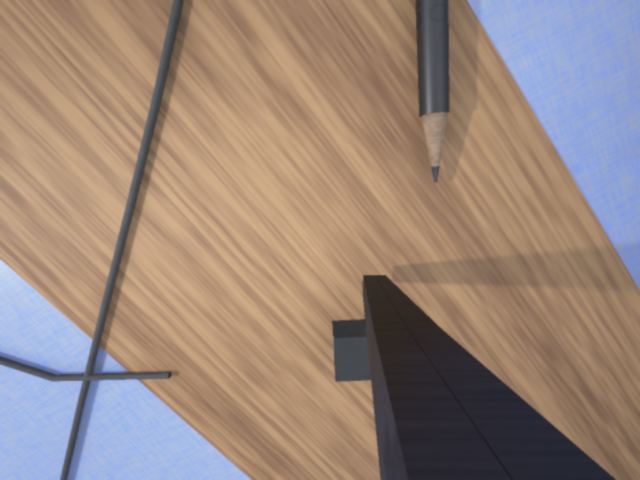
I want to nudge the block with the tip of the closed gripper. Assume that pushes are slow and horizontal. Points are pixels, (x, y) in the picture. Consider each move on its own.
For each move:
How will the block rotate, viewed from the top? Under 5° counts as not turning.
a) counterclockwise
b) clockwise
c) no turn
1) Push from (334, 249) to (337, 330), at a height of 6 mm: a
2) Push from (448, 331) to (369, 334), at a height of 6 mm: a
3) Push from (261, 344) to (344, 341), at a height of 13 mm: b
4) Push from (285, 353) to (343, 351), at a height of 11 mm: c
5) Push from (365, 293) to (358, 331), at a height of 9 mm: c
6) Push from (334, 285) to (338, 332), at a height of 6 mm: a
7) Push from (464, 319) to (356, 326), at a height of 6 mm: a
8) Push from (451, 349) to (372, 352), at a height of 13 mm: c
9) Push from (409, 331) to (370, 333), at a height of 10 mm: a
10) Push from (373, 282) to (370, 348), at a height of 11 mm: b
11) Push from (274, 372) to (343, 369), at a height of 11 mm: a
